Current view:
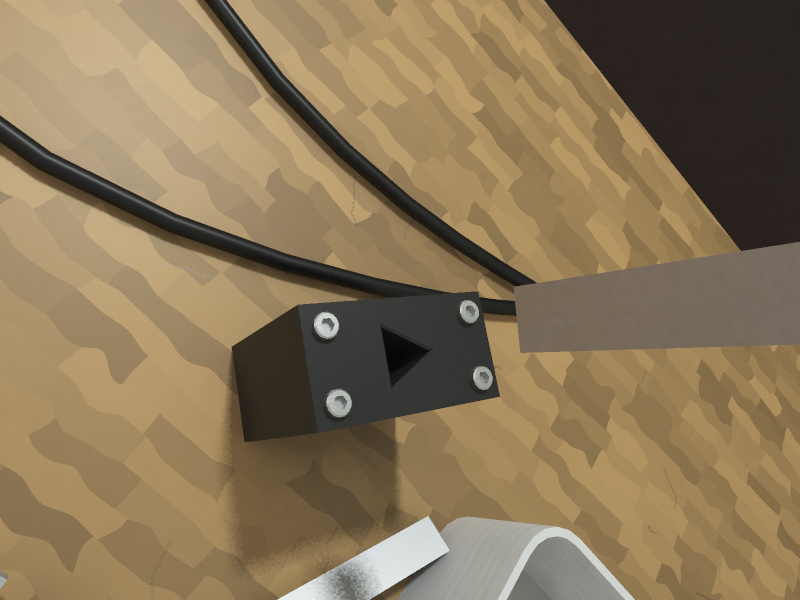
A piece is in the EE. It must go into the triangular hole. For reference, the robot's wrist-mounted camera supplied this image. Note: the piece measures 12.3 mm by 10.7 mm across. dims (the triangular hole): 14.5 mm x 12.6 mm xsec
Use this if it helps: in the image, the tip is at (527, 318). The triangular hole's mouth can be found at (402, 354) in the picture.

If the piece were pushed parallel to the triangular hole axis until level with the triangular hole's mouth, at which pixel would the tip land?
(418, 352)
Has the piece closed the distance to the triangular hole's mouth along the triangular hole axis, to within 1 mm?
no
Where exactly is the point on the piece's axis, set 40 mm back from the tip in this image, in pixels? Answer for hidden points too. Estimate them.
(748, 298)
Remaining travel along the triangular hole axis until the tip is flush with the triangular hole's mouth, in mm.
39 mm
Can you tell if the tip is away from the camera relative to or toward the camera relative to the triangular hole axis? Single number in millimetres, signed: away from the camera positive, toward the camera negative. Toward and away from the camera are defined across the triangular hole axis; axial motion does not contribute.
+5
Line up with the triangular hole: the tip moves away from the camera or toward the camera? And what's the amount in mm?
toward, 5 mm
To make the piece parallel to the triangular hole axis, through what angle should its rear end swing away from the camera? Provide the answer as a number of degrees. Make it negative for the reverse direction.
-2
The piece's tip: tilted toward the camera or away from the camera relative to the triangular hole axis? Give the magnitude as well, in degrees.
toward, 2°
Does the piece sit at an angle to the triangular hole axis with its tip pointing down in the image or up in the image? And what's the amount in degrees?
up, 9°
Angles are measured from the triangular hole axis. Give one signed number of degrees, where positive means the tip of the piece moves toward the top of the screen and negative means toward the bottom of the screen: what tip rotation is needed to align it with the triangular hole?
-9
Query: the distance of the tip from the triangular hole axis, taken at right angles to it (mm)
5 mm
